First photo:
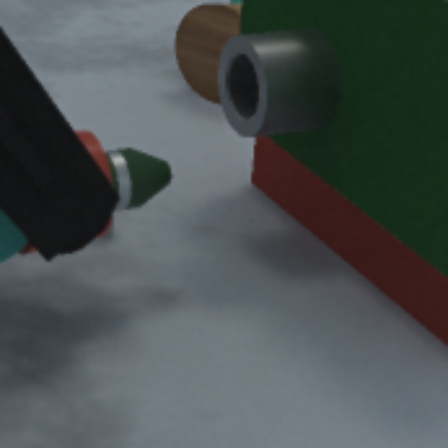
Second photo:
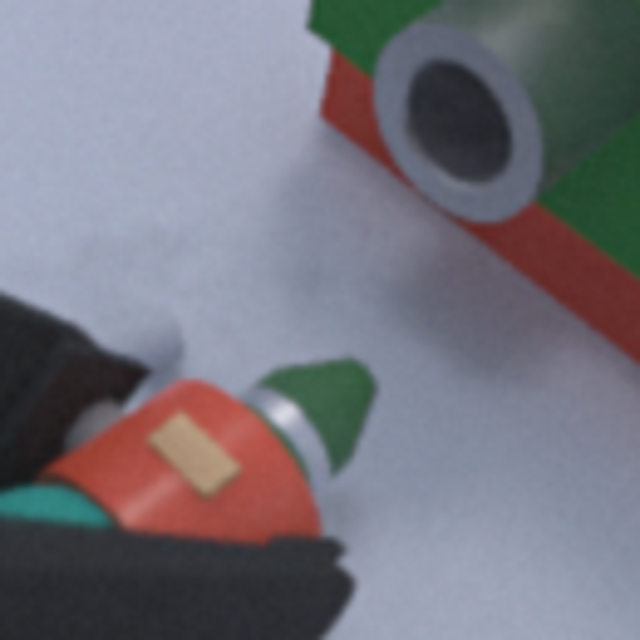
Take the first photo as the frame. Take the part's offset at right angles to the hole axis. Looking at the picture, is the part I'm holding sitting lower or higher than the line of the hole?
lower

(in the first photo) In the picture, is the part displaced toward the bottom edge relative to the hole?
Yes

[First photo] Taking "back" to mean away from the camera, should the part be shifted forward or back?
back

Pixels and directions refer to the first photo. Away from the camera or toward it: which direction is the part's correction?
Away from the camera.
